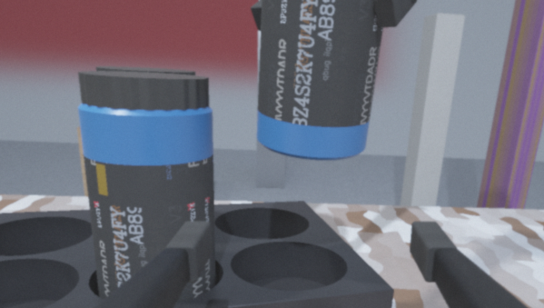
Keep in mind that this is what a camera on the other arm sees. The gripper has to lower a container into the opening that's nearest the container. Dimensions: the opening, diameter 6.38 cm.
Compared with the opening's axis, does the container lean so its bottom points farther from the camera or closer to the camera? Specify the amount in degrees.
farther, 6 degrees
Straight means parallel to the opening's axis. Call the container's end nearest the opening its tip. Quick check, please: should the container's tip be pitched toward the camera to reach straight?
Yes
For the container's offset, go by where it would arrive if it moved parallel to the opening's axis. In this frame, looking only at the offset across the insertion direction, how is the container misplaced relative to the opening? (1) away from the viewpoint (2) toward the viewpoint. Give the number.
1
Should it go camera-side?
Yes.
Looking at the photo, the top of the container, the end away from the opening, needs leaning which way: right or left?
left
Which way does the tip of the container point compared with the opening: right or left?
Left
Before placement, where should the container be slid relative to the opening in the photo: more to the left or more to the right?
It should be slid more to the left.
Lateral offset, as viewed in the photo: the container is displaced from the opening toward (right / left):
Right
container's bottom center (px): (311, 144)
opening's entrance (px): (289, 263)
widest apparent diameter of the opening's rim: 117 px
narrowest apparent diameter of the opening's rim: 49 px
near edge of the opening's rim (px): (287, 290)
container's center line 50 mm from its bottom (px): (320, 39)
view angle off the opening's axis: 65 degrees
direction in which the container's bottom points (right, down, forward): [-0.09, 0.89, 0.44]
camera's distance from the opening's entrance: 25.2 cm
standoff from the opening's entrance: 64.6 mm
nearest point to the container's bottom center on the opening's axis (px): (294, 145)
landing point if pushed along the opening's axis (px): (304, 259)
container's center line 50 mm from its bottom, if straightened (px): (316, 39)
